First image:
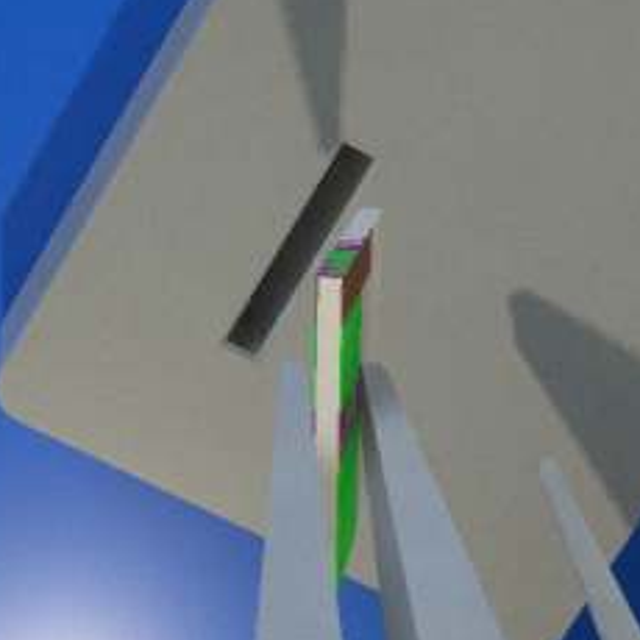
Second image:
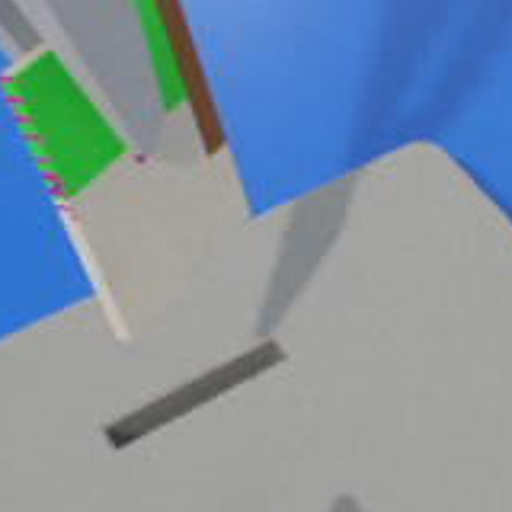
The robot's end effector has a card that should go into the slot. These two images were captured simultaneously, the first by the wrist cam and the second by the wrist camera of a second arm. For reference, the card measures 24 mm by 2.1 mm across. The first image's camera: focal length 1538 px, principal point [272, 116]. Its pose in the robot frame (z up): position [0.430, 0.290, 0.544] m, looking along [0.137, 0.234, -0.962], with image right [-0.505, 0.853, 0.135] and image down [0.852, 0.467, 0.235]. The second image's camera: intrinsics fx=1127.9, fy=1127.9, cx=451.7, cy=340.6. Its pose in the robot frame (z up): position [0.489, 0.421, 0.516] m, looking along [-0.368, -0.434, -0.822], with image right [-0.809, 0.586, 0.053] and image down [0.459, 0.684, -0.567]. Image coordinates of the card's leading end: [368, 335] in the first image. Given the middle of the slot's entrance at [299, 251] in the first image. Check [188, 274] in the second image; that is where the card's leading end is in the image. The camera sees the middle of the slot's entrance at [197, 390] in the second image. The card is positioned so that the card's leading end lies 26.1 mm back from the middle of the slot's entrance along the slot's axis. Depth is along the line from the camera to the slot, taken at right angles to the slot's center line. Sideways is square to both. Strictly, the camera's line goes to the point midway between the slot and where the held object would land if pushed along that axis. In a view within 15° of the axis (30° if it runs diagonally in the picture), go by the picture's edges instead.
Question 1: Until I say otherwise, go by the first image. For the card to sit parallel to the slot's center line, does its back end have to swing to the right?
yes

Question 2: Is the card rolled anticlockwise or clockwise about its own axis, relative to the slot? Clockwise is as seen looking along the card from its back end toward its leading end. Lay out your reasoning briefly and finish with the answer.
Across its leading end, its midline runs from [357, 334] to [379, 335]
Matched to the slot, that would run from [359, 329] to [378, 341]
So it's rolled about 30° anticlockwise
Answer: anticlockwise

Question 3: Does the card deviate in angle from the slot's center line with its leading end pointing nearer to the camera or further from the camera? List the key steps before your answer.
Leading end at [368, 335]
30 mm back along its center line: [329, 428]
If it were straight, that would be at [446, 484]
The difference has a component of 91.9 px nearer to the camera
At about 12.03 px/mm, that's 91.9 / 12.03 = 7.6 mm
Its back end leans asin(7.6 / 30) = 15° that way, so its leading end points further from the camera
Answer: further

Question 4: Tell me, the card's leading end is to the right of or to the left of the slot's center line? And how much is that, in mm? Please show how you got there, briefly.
Leading end at [368, 335], slot at [299, 251]
Gap along the axis ≈ 26.1 mm
Pushed straight in, it lands at [322, 247]
Its miss has a component of 22.2 px to the right
Scale that way ≈ 9.09 px/mm
Offset = 22.2 / 9.09 = 2.4 mm
Answer: 2.4 mm right
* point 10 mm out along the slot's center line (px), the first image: [314, 282]
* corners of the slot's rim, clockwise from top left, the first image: [344, 143], [375, 160], [256, 357], [225, 342]
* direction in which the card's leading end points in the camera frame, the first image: [0.16, -0.09, 0.98]
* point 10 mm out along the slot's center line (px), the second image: [187, 348]
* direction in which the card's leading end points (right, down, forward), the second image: [0.16, 0.75, 0.65]
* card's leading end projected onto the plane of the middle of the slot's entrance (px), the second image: [215, 394]

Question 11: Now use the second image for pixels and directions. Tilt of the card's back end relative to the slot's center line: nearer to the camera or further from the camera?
further

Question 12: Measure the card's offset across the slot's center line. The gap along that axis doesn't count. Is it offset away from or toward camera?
Toward
